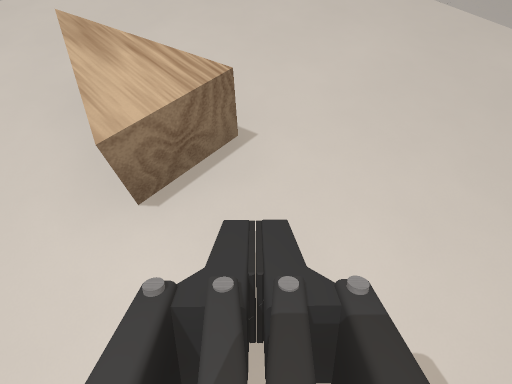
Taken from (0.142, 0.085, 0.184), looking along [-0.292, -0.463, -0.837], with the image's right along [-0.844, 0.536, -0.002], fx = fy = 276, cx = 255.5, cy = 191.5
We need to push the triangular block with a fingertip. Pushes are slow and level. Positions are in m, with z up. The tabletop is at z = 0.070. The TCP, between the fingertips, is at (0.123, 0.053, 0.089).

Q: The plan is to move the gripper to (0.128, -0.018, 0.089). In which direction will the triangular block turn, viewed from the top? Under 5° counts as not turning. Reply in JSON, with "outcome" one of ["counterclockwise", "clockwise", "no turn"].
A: {"outcome": "no turn"}

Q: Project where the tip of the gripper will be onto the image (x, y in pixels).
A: (165, 134)

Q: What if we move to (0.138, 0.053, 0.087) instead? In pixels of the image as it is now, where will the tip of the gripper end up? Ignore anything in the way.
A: (217, 273)

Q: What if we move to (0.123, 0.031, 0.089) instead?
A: (226, 205)
